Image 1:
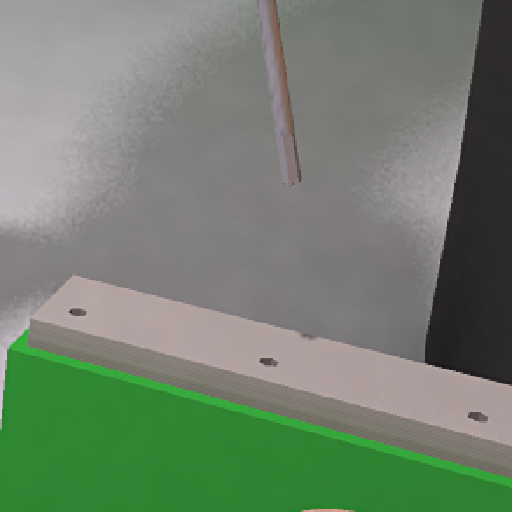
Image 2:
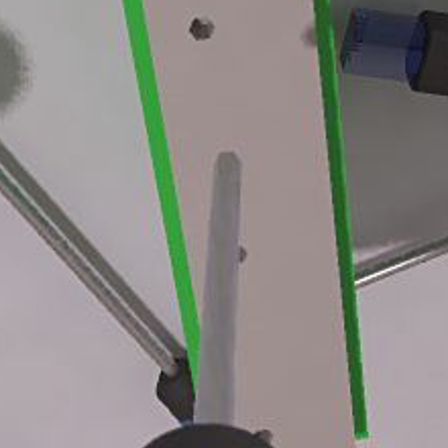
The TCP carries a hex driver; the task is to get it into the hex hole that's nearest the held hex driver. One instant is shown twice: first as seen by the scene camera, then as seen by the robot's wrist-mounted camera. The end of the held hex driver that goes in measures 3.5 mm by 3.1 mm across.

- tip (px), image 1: (292, 182)
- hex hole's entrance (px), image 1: (268, 362)
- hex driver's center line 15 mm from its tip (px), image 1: (281, 106)
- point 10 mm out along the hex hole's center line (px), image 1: (276, 316)
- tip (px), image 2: (227, 163)
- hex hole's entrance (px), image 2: (201, 28)
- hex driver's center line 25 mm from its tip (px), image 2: (224, 231)
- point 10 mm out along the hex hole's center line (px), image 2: (207, 63)
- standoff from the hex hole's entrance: 3.73 cm
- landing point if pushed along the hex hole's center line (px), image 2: (204, 21)
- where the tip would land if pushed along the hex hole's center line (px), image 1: (264, 359)
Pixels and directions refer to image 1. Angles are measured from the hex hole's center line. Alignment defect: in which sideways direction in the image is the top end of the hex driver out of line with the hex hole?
Left
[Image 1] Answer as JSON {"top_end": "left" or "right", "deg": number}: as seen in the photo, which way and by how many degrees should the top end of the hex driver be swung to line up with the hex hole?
{"top_end": "right", "deg": 16}
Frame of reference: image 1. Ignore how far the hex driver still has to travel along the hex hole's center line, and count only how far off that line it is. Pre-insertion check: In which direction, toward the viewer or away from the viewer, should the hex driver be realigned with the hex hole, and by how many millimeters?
Toward the viewer, 0.7 mm
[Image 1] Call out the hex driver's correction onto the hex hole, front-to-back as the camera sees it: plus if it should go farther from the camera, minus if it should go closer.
-0.7 mm
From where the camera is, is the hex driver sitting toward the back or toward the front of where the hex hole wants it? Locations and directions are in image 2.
front
